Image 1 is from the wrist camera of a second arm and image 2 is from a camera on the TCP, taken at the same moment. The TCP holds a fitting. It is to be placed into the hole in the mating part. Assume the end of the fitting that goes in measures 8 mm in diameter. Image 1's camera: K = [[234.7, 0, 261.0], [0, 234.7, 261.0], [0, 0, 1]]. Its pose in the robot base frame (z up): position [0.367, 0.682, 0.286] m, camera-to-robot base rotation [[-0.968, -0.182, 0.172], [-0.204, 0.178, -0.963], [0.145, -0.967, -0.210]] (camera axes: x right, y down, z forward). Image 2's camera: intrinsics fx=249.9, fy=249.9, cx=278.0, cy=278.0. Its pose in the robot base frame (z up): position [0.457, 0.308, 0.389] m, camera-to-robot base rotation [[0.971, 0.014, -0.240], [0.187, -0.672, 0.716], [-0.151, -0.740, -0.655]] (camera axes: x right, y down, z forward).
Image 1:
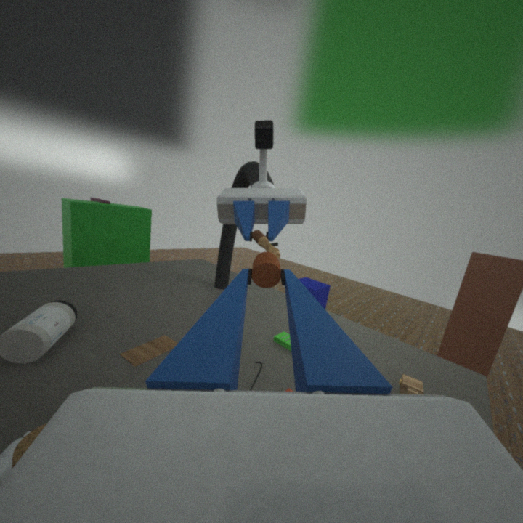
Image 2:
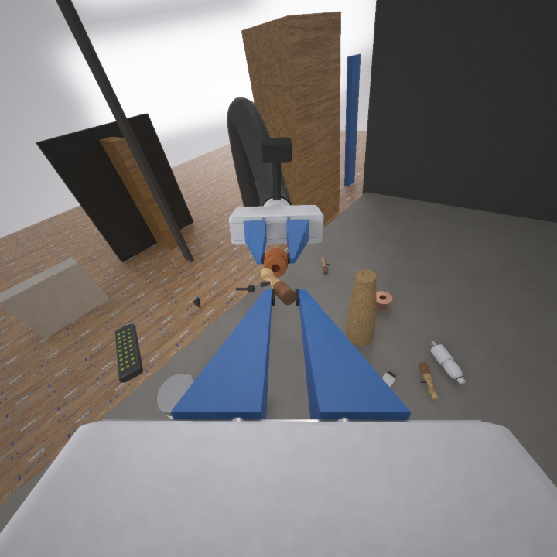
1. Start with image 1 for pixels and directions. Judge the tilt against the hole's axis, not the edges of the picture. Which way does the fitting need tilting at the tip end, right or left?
Left
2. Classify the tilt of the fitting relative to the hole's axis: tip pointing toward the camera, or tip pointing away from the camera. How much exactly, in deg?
4 degrees away
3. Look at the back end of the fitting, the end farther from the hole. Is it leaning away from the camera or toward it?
Toward it
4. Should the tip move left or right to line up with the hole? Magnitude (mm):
10 mm left
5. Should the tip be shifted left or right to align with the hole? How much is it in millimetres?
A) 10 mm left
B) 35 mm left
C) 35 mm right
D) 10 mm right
A
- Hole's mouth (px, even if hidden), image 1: x=266, y=262
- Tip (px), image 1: x=277, y=256
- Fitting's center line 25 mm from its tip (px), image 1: x=266, y=245
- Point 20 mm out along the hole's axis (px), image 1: x=266, y=252
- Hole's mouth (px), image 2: x=275, y=268
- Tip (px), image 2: x=264, y=271
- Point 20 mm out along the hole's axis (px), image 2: x=275, y=277
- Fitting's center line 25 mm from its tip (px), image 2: x=274, y=282
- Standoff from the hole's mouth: 9 mm
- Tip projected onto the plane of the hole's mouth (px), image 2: x=264, y=267
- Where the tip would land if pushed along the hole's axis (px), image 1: x=277, y=261
